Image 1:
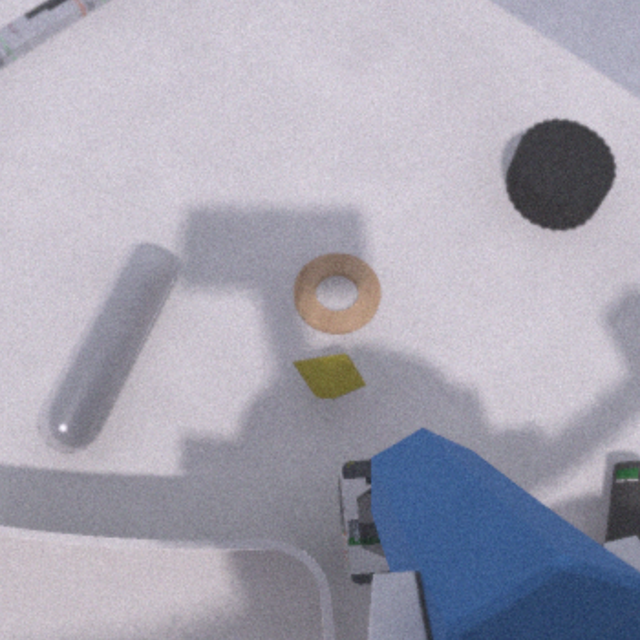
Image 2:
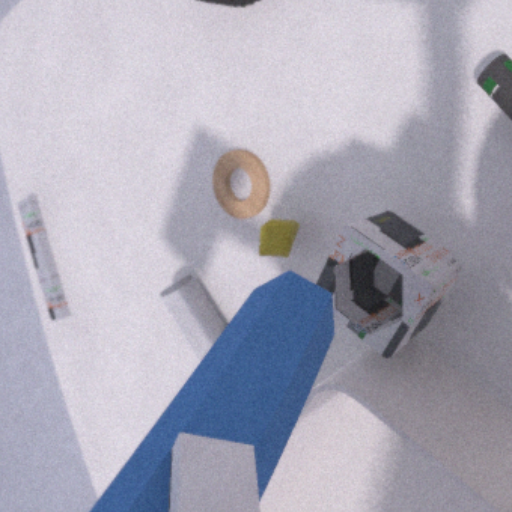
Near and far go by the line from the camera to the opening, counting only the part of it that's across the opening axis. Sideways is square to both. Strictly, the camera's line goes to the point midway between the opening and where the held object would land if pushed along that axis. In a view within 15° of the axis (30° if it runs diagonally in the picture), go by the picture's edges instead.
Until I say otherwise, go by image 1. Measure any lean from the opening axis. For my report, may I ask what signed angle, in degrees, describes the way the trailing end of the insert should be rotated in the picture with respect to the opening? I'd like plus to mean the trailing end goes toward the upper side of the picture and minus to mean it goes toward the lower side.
+21°
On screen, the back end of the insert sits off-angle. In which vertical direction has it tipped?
Down
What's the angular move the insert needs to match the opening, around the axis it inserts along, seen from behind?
4 degrees counterclockwise
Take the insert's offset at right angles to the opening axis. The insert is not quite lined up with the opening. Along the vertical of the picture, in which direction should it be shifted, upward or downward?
Downward
